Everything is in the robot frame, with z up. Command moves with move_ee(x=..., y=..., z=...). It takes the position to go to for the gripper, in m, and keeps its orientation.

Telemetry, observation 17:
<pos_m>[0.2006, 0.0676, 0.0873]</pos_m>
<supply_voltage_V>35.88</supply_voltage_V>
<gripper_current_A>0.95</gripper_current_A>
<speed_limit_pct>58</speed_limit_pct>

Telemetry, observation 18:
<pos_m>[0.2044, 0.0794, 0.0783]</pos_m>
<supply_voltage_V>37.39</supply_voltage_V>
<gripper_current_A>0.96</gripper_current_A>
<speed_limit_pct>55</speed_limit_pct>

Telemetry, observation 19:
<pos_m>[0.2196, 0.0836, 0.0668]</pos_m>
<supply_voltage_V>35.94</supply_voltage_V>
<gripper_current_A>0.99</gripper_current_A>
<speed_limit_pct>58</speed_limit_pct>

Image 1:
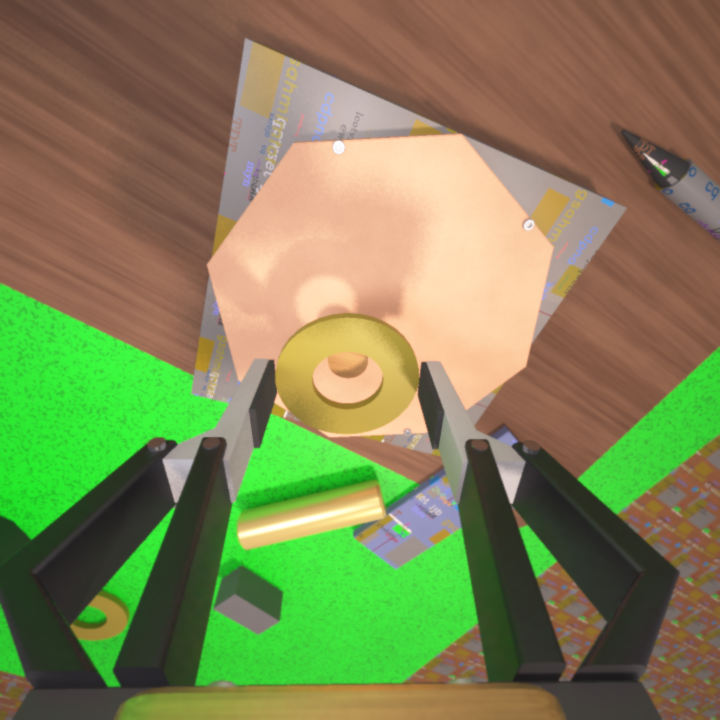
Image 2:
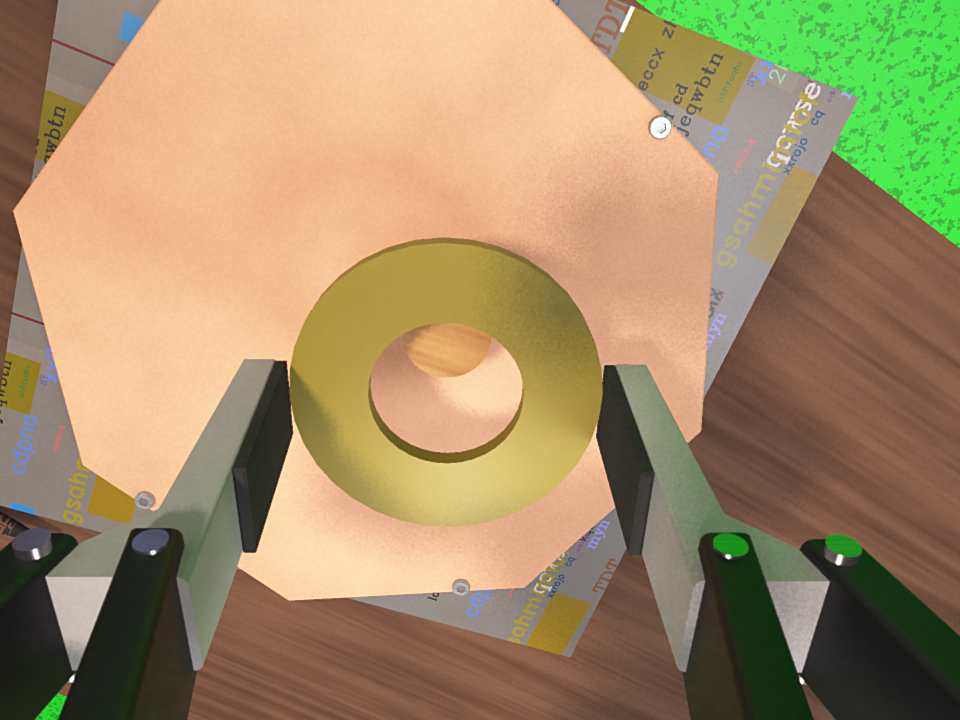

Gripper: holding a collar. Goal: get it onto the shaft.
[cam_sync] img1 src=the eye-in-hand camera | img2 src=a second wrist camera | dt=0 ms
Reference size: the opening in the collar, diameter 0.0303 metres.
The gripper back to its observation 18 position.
move_ee(x=0.2044, y=0.0794, z=0.0783)
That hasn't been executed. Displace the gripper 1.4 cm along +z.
move_ee(x=0.2196, y=0.0836, z=0.0808)
